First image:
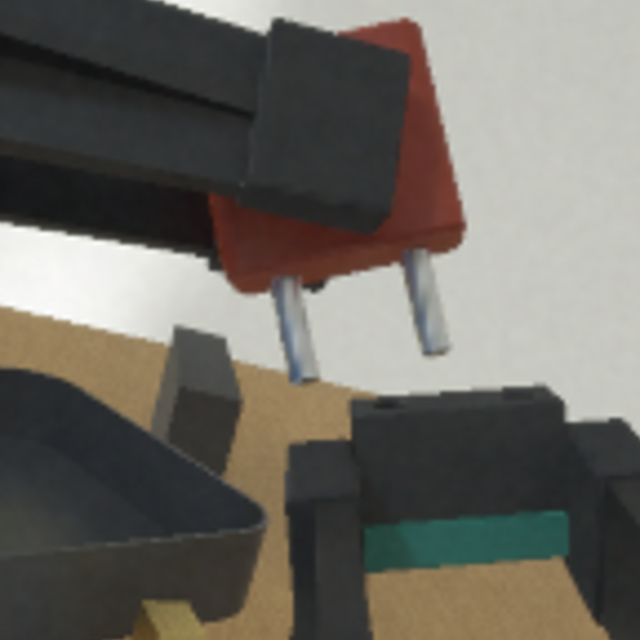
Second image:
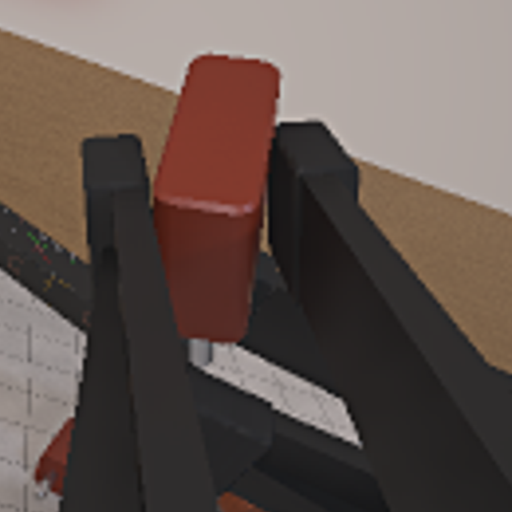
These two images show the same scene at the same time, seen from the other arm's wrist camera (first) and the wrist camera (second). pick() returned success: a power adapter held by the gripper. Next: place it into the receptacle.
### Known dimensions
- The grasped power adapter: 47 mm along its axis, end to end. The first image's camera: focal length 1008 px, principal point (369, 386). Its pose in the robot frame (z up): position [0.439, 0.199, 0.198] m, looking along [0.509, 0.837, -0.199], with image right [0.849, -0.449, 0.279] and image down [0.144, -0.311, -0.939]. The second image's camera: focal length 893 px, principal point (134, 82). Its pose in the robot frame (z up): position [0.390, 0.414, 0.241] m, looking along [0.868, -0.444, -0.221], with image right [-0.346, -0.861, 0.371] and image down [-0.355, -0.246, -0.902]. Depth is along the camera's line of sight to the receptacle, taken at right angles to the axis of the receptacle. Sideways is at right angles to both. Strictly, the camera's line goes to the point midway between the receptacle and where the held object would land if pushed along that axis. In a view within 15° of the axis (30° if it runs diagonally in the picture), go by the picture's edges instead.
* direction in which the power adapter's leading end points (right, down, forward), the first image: [0.21, 0.97, -0.11]
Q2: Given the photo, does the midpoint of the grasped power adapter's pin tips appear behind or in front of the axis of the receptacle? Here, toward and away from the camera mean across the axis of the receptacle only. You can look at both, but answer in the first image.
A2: in front
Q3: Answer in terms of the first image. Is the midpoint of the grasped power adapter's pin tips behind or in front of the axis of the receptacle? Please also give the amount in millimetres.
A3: 4.7 mm in front
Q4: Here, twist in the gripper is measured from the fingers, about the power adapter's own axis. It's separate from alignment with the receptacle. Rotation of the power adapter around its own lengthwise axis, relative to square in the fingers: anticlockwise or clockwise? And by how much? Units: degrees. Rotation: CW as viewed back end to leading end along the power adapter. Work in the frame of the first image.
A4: 18 degrees clockwise
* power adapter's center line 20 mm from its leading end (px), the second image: (214, 240)
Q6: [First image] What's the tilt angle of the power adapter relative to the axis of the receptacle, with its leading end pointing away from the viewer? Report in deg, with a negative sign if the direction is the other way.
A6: -17
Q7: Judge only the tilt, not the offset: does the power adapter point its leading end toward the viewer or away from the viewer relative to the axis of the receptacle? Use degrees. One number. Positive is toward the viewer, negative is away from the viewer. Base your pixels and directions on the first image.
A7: 17
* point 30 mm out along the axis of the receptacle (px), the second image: (244, 170)
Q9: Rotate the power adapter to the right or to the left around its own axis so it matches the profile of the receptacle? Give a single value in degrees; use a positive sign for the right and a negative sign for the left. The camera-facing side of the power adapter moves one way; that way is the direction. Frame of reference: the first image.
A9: 3
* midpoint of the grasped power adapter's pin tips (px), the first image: (371, 369)
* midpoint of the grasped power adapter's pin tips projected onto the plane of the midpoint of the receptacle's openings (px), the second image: (199, 334)
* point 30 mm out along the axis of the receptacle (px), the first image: (444, 190)
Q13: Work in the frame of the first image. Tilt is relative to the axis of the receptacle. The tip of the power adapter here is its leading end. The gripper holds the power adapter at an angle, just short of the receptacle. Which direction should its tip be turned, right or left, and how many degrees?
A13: Left, 9 degrees
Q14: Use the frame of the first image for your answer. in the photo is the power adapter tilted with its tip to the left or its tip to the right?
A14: right
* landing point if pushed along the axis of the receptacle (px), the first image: (373, 409)
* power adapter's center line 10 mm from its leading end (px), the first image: (356, 301)
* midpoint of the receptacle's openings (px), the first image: (453, 398)
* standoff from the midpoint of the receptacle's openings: 5.9 mm
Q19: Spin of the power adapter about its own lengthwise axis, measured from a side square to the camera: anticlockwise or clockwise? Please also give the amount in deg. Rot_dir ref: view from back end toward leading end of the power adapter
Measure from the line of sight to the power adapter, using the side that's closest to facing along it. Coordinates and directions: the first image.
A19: 0 degrees
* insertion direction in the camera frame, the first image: [0.06, 0.98, 0.20]
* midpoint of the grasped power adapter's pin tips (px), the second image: (210, 313)
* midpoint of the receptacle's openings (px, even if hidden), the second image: (187, 282)
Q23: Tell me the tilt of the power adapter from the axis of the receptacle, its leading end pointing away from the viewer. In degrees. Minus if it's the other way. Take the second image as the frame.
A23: 12
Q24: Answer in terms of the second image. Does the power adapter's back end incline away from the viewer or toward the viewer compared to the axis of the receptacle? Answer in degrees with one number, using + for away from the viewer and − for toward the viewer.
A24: -12
